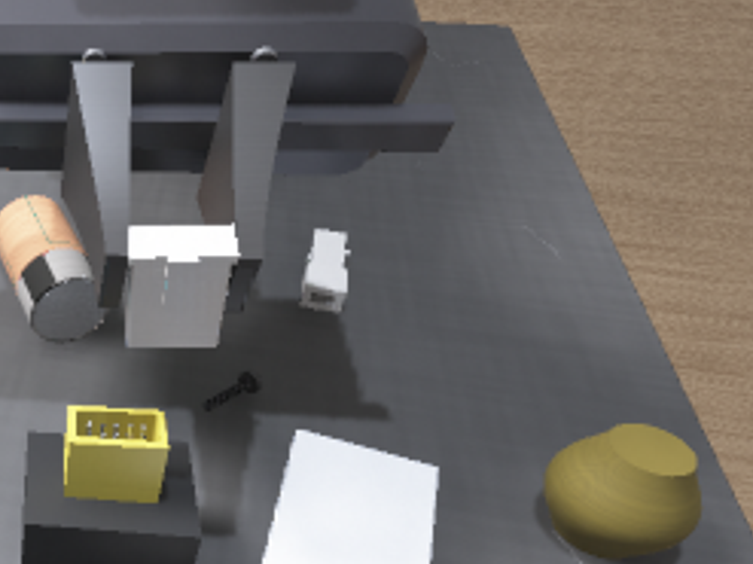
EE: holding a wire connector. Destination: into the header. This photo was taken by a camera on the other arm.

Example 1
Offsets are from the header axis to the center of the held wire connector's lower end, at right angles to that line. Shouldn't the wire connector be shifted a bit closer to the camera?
Yes
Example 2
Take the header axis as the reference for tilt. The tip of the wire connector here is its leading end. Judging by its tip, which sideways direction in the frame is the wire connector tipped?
Right
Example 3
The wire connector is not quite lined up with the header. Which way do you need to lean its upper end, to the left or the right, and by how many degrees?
To the right, 2.7°
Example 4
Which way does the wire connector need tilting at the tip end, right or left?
Left
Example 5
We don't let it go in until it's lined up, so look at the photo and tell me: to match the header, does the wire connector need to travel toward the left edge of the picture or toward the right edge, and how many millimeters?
Toward the left edge, 7.5 mm
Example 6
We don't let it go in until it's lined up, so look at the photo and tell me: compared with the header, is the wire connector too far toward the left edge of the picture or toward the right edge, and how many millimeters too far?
Toward the right edge, 7.5 mm
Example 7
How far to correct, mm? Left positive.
7.5 mm
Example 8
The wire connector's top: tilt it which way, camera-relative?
Away from the camera.
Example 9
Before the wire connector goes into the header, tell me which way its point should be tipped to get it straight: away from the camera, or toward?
Toward
